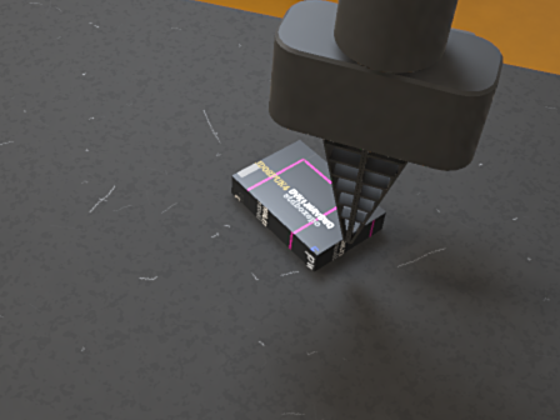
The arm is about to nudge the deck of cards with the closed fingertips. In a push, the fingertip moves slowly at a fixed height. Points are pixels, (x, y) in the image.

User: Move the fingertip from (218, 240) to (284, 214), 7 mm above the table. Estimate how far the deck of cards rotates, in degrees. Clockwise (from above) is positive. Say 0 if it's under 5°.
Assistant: 0
